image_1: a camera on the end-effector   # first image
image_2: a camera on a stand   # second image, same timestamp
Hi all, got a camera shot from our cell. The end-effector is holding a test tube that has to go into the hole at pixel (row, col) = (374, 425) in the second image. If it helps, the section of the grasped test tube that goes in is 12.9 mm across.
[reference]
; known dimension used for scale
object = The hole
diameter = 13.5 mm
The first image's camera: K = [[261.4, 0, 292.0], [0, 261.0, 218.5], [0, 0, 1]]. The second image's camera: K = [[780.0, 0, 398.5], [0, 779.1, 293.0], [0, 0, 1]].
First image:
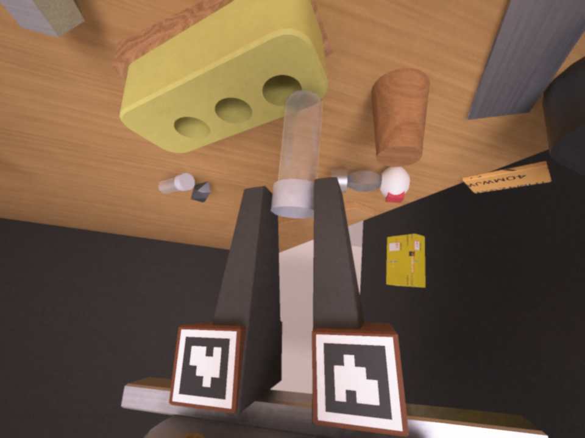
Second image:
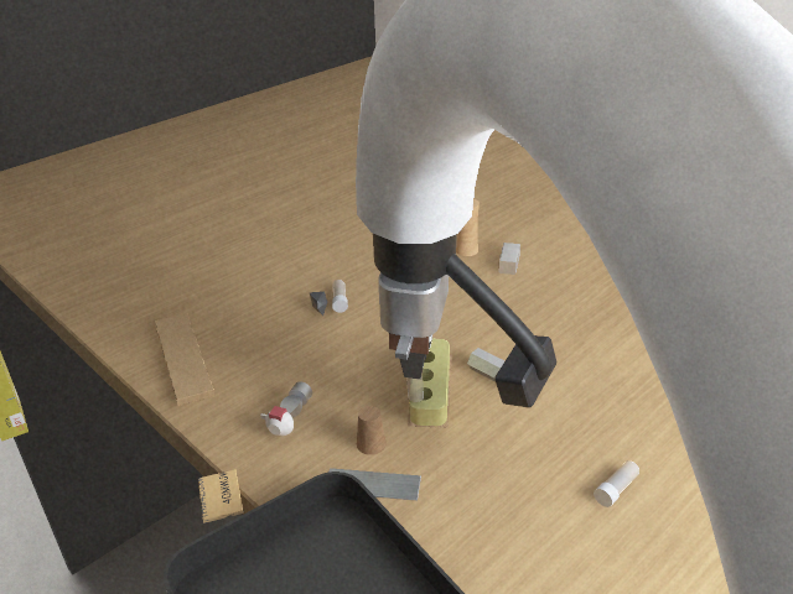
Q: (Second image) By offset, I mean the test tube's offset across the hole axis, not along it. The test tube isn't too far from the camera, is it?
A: No, it isn't.

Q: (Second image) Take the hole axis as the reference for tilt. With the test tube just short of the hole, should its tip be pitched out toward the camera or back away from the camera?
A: Back away from the camera

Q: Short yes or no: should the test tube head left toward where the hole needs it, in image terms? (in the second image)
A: No

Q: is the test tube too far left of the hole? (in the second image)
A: yes
